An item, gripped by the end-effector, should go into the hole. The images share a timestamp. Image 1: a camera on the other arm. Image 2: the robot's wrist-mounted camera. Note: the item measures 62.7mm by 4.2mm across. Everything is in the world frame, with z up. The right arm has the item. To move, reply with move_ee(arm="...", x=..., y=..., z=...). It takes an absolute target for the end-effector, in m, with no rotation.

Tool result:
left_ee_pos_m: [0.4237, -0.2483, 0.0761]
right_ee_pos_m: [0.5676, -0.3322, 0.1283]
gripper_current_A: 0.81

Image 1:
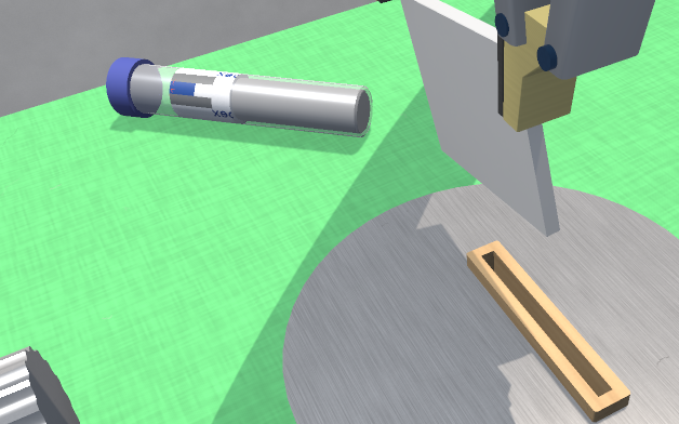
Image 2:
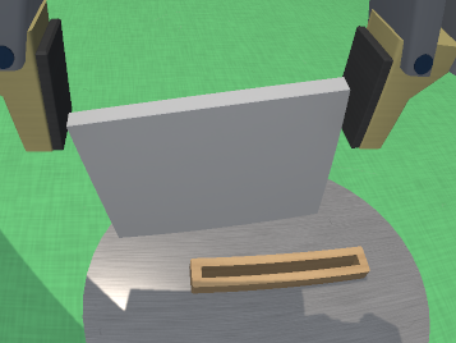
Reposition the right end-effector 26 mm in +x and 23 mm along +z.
move_ee(arm="right", x=0.5936, y=-0.3322, z=0.1513)
